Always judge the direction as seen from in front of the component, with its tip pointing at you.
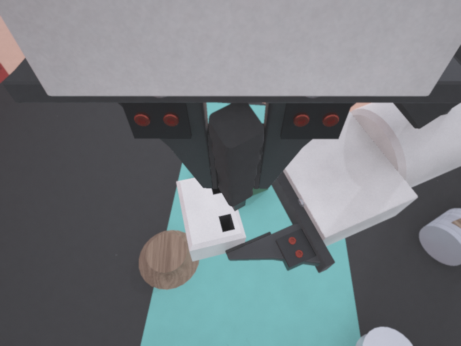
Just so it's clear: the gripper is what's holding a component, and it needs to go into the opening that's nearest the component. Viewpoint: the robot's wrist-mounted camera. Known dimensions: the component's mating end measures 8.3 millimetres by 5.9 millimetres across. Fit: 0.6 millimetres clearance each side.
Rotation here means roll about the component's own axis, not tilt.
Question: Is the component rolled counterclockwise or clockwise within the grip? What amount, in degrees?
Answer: clockwise, 30°

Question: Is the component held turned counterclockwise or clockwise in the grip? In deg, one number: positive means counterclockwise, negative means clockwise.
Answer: -30
